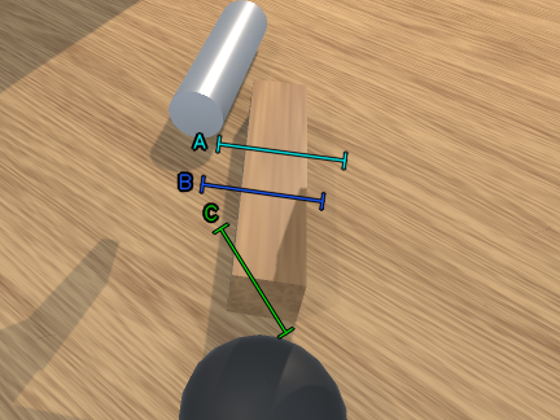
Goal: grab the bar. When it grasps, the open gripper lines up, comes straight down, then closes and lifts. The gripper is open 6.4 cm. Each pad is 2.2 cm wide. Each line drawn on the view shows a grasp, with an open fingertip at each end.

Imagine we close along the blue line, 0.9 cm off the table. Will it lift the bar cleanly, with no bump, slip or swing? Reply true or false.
true
